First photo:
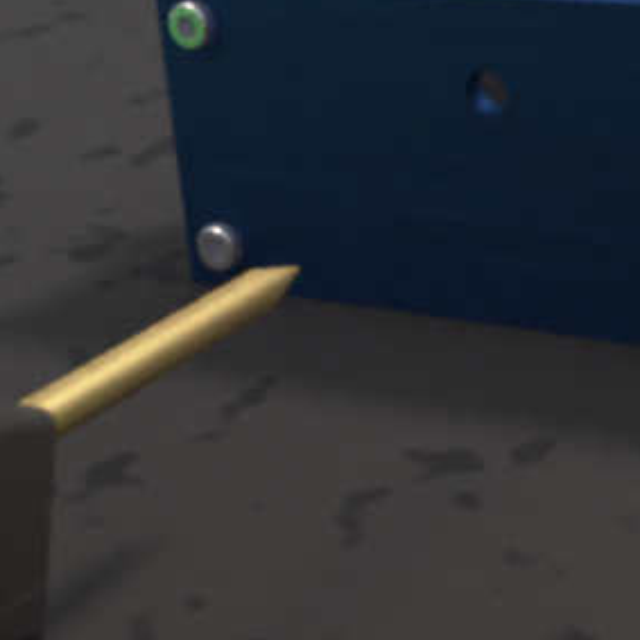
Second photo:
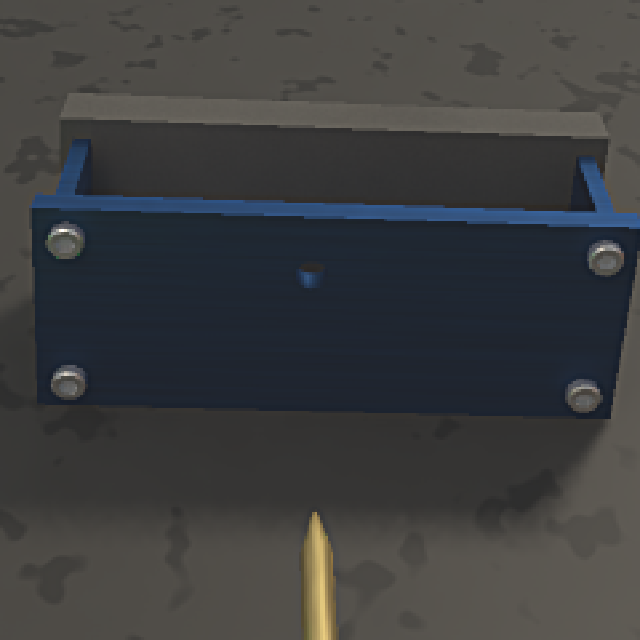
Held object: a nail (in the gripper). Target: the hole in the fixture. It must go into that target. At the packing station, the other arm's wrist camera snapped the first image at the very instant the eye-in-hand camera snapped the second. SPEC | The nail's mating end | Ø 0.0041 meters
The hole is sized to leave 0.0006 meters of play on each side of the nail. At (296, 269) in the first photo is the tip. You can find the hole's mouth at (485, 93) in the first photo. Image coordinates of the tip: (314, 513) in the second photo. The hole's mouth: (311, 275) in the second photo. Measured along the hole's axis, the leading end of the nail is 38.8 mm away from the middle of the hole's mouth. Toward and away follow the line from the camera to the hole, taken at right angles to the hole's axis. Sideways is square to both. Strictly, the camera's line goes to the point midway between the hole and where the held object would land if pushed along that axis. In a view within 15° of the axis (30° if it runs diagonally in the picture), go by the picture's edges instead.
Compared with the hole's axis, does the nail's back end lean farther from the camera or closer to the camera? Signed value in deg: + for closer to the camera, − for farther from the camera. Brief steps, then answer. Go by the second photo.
If it were straight, the nail would be seen about 49° from end-on
It's seen about 46° from end-on
Its back end leans 49 - 46 = 3° closer to the camera, so its tip points farther from the camera
=> 3
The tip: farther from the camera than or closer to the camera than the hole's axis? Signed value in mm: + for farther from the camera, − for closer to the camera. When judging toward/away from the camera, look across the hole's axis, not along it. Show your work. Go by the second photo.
The second photo: tip at (314, 513), hole at (311, 275)
The first photo: tip at (296, 269), hole at (485, 93)
Let g be the gap along the axis, d the offset away from the second photo's camera, and s the offset to the right in the second photo
s ≈ 0.4 mm
In the second photo it looks 29.0 mm out along the axis: 0.64 g + 0.77 d = 29.0
In the first photo it looks 4.9 mm across the axis (down is positive): 0.88 d + 0.47 s = 4.9
Solving: g = 38.9 mm, d = 5.4 mm
=> 5.4
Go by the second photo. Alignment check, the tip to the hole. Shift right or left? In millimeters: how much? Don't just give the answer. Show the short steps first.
Tip at (314, 513), hole at (311, 275)
Gap along the axis ≈ 38.8 mm
Pushed straight in, it lands at (314, 302)
Its miss has a component of 2.5 px right
Scale that way ≈ 6.23 px/mm
Offset = 2.5 / 6.23 = 0.4 mm
=> 0.4 mm left
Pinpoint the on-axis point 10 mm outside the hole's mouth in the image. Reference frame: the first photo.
(439, 121)
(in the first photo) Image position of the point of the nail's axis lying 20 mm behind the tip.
(168, 345)
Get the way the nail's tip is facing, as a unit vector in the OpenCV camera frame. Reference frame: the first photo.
[0.43, -0.22, 0.88]
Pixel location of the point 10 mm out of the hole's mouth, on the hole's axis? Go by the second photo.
(311, 320)
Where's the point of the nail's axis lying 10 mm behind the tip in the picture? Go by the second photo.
(317, 581)
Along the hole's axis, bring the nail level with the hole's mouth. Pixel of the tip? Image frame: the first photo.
(495, 139)
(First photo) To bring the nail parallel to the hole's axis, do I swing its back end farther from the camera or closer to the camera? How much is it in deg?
3° farther
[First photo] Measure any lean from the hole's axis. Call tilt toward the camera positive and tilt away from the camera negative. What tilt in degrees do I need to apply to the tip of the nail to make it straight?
+3°
